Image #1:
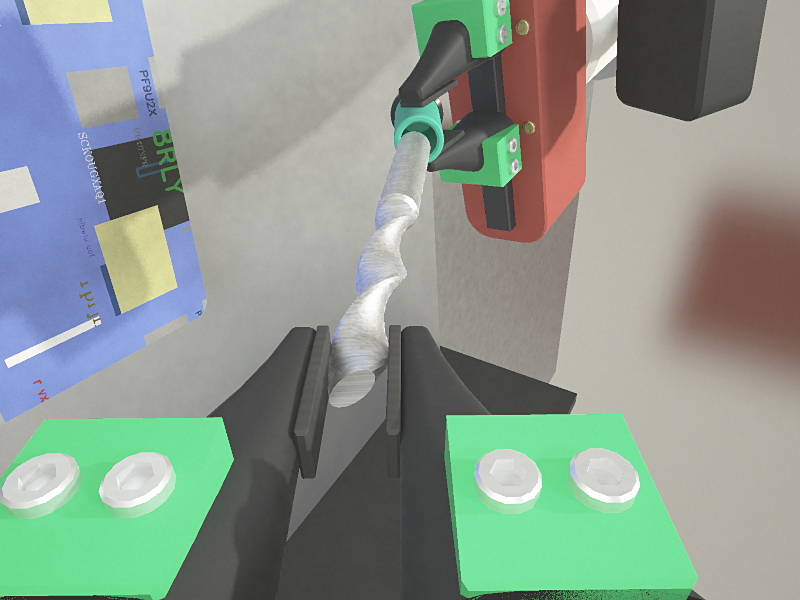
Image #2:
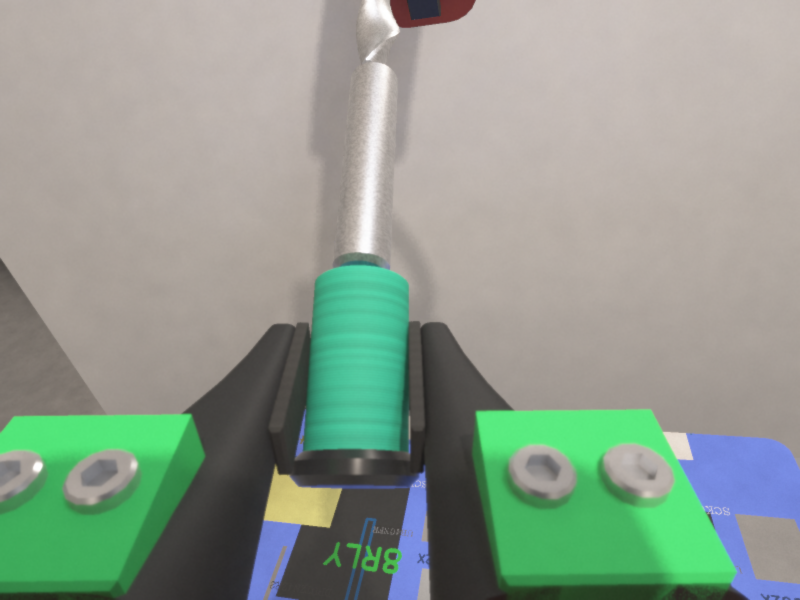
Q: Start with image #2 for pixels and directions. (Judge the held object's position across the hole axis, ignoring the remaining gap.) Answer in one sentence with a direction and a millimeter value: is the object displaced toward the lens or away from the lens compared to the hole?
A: It is displaced 1.5 mm away from the lens.
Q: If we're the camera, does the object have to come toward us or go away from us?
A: toward us
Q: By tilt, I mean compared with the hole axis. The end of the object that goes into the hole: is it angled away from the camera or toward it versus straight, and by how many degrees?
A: Toward the camera, 6°
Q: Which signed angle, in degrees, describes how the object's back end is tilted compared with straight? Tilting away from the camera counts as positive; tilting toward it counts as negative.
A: +6°
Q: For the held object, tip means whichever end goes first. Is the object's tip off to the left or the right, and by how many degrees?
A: The left, 2°
